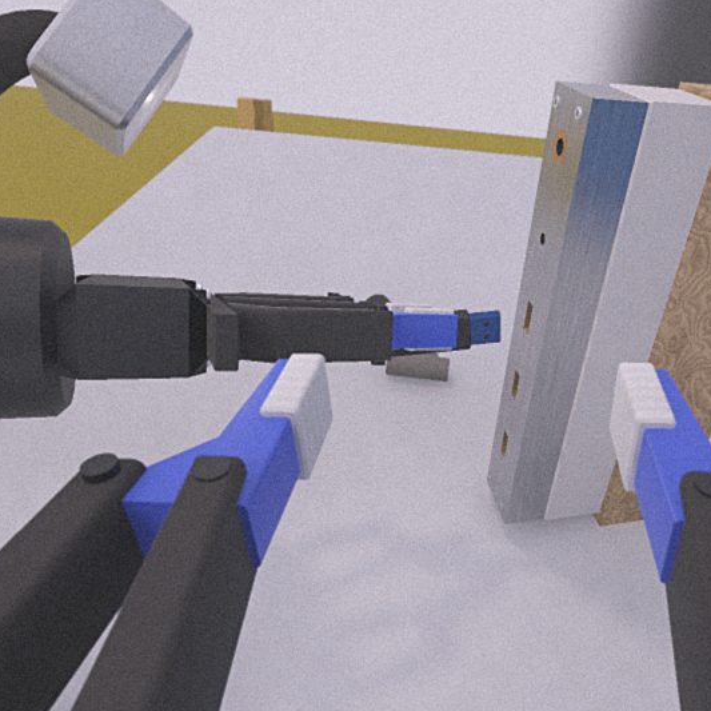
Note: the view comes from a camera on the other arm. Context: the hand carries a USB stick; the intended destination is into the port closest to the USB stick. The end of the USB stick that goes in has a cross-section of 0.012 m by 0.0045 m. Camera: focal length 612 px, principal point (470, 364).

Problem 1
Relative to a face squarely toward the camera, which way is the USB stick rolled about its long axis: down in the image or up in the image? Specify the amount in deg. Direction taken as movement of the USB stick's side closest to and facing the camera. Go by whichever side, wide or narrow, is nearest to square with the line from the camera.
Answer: down, 31.6 degrees

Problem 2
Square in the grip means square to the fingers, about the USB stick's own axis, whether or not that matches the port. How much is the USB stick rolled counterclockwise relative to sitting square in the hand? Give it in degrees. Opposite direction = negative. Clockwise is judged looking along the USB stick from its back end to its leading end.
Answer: -21.5

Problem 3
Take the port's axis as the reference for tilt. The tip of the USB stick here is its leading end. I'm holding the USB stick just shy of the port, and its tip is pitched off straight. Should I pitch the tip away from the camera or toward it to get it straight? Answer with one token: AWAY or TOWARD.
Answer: AWAY

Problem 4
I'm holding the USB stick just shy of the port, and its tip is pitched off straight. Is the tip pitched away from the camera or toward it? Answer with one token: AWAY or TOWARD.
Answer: TOWARD

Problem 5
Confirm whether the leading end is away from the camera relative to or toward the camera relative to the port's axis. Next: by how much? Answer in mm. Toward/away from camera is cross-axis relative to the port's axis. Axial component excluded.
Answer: away, 2 mm

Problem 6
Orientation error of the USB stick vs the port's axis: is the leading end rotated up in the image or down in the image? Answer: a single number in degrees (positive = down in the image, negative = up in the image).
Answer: -3.2

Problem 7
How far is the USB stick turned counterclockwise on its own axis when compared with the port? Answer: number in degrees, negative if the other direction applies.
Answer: -0.2
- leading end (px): (500, 326)
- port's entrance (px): (528, 317)
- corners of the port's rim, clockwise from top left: (528, 299), (533, 306), (527, 334), (523, 328)
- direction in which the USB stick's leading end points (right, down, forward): [0.99, -0.10, 0.09]
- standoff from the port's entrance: 11 mm
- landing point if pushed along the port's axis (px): (526, 325)
